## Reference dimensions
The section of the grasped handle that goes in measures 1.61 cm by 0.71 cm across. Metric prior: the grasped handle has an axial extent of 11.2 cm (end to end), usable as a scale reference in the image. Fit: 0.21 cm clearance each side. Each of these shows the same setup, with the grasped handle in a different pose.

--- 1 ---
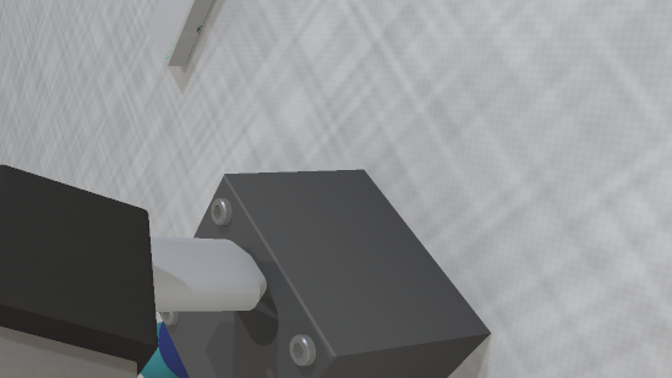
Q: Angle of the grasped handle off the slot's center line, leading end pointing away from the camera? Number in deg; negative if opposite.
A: 6
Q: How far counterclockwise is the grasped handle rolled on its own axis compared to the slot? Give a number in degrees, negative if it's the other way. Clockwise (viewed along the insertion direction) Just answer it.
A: 2
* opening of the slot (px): (250, 299)
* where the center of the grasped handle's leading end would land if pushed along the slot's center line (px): (257, 274)

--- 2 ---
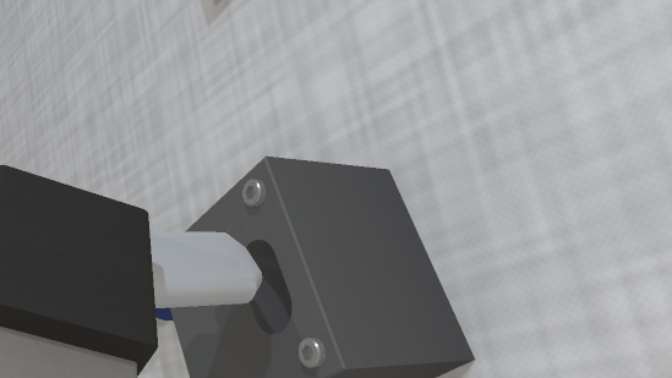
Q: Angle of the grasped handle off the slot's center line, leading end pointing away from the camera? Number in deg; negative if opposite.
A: 2
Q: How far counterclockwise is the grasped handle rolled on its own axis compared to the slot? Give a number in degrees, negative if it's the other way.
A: 14
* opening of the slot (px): (265, 286)
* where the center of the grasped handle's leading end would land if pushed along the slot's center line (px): (272, 267)

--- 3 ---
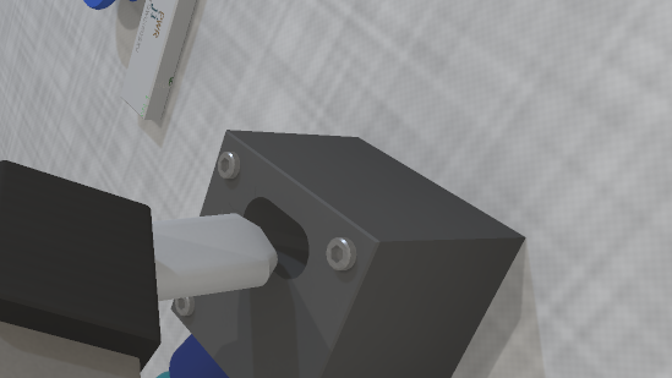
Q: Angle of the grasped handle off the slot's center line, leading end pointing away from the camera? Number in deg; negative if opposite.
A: -3
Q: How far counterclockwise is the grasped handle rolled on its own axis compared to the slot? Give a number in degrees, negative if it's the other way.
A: -18
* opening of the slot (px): (273, 237)
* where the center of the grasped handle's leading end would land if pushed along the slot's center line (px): (268, 246)
